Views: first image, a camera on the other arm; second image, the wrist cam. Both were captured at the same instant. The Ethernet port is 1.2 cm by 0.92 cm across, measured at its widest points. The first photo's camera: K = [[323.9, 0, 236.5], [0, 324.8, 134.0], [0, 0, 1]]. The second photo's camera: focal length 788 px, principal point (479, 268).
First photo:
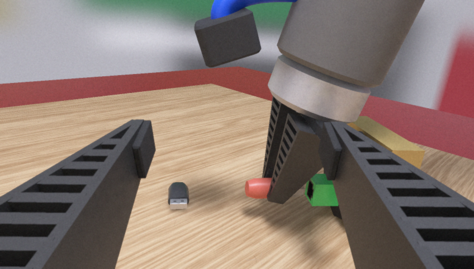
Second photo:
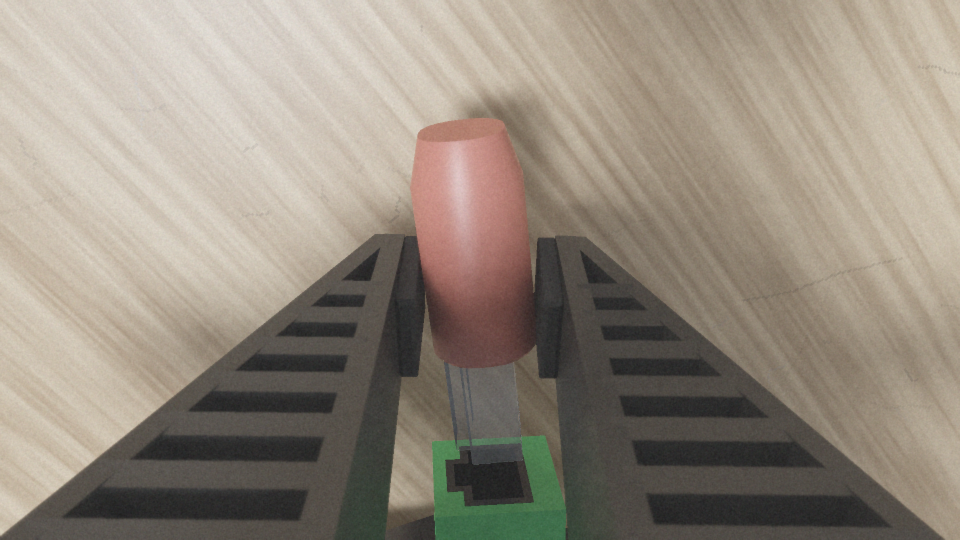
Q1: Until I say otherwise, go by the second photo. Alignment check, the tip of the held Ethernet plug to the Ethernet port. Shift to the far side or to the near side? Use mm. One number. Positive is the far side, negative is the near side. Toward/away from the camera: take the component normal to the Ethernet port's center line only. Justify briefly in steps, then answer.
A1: The second photo: leading end at (497, 437), Ethernet port at (494, 473)
The first photo: leading end at (301, 187), Ethernet port at (310, 189)
Let g be the gap along the axis, d the offset away from the second photo's camera, and s the offset to the right in the second photo
s ≈ 0.4 mm
In the second photo it looks 4.7 mm out along the axis: 0.82 g + 0.57 d = 4.7
In the first photo it looks -1.5 mm across the axis (down is positive): 0.81 d - 0.58 s = -1.5
Solving: g = 6.8 mm, d = -1.6 mm
Answer: 1.6
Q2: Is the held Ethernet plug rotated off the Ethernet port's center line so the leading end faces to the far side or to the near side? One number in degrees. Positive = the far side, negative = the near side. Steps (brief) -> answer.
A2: If it were straight, the held Ethernet plug would be seen about 58° from end-on
It's seen about 55° from end-on
Its tail end leans 58 - 55 = 3° to the near side, so its leading end points to the far side
Answer: 3
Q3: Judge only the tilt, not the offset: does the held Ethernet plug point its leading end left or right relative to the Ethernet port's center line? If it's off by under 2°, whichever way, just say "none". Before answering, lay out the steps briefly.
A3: Leading end at (497, 437)
30 mm back along its center line: (473, 233)
If it were straight, that would be at (496, 228)
The difference has a component of 23.3 px left
At about 8.13 px/mm, that's 23.3 / 8.13 = 2.9 mm
Its tail end leans asin(2.9 / 30) = 6° that way, so its leading end points right
Answer: right
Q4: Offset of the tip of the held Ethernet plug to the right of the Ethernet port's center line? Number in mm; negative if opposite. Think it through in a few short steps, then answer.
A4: Leading end at (497, 437), Ethernet port at (494, 473)
Gap along the axis ≈ 6.9 mm
Pushed straight in, it lands at (497, 479)
Its miss has a component of 2.7 px right
Scale that way ≈ 7.09 px/mm
Offset = 2.7 / 7.09 = 0.4 mm
Answer: 0.4
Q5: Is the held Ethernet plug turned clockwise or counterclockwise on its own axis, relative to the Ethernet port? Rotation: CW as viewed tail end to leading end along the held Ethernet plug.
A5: clockwise
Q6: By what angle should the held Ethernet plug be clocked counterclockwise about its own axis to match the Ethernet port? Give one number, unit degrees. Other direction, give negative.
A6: 5
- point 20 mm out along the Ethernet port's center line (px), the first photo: (284, 189)
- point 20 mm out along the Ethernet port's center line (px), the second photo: (493, 345)
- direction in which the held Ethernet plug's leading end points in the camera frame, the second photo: [0.11, 0.91, 0.39]
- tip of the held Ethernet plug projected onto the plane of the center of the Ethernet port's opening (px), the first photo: (310, 187)
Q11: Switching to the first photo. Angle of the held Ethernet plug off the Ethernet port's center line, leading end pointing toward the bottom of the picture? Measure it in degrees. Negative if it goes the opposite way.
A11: -1
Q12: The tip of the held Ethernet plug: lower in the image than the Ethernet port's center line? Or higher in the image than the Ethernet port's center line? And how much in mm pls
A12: higher, 1.5 mm
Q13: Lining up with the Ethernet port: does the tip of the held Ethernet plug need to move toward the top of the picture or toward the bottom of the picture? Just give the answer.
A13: down
